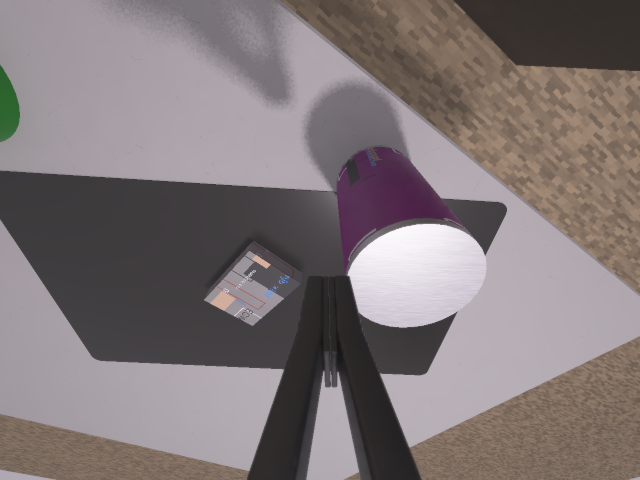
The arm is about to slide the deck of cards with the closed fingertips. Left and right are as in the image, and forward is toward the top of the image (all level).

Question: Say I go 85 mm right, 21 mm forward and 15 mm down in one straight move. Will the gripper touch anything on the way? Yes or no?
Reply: No
